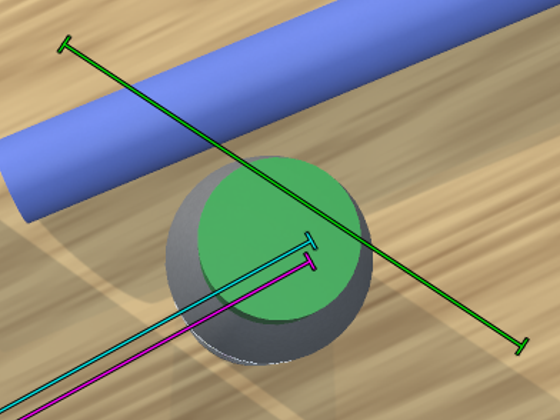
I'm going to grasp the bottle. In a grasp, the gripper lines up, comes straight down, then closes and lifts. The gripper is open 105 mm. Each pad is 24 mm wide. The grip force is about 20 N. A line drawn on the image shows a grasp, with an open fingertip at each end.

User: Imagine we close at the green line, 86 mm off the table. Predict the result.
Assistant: It's held firmly, and lifts cleanly.
